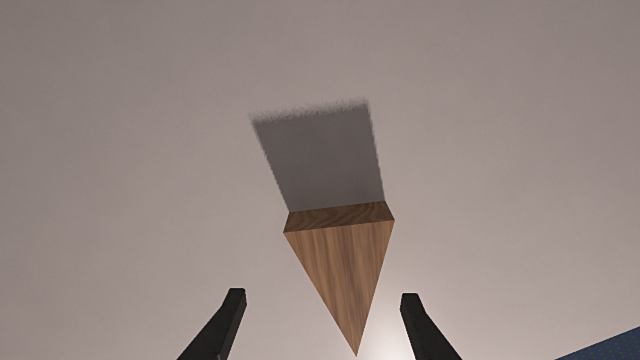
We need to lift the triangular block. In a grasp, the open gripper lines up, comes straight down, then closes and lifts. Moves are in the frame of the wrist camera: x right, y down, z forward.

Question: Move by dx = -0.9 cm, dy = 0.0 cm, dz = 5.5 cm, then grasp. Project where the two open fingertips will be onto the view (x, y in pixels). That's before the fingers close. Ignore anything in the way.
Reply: [256, 260] and [360, 263]

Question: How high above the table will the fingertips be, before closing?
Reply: 1.5 cm

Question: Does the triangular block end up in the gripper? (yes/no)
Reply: no

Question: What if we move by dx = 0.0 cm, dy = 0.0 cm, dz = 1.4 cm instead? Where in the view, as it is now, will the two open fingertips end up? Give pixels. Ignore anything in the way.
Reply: [254, 284] and [391, 288]

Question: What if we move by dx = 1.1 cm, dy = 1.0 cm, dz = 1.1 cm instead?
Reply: [274, 306] and [415, 311]

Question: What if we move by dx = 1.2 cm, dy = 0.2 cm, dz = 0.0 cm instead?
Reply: [272, 301] and [426, 306]

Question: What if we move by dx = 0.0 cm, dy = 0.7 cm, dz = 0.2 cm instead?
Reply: [247, 309] and [398, 314]
